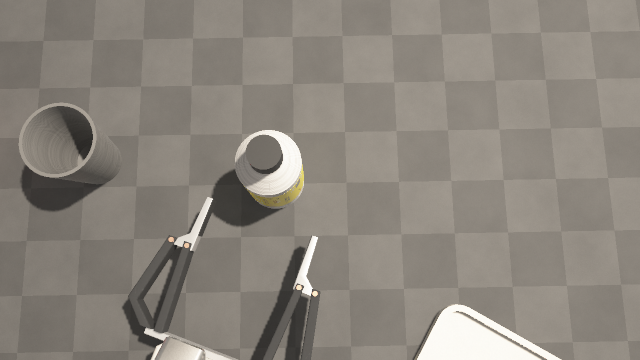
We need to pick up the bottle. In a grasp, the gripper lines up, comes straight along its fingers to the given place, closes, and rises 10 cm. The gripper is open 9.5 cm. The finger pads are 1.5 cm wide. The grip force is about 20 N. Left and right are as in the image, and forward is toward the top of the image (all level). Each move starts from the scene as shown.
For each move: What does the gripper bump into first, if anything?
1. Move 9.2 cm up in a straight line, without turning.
Nothing
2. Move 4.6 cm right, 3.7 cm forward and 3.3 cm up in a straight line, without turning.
The bottle
